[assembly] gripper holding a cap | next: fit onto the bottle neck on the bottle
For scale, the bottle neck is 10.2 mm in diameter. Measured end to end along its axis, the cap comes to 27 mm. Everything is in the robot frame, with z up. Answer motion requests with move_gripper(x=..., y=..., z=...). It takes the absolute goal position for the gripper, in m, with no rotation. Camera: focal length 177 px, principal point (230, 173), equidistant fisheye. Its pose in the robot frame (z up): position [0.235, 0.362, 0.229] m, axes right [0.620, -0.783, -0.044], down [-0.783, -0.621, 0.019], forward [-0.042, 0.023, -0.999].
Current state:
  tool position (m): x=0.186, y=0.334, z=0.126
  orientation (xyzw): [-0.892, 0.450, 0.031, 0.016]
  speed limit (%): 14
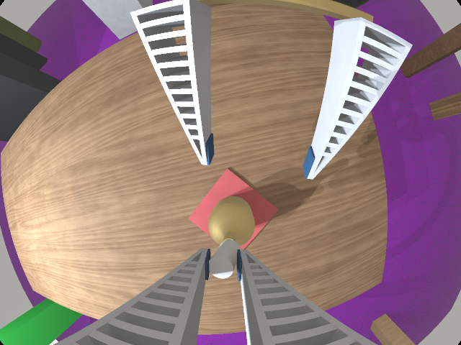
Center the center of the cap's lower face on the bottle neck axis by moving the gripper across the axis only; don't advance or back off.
move_gripper(x=0.183, y=0.334, z=0.126)
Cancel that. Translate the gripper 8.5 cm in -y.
move_gripper(x=0.186, y=0.249, z=0.126)
